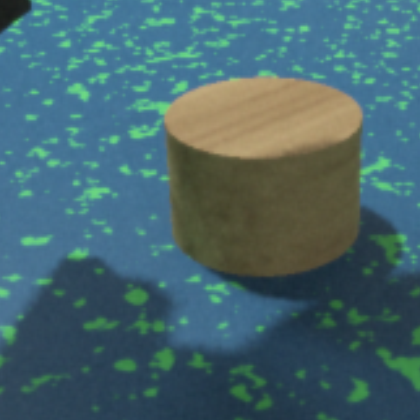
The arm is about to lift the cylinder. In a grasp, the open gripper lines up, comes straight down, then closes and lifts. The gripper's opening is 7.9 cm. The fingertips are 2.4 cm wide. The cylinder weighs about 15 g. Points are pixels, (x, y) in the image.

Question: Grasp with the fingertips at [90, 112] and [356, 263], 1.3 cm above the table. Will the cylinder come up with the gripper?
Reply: Yes
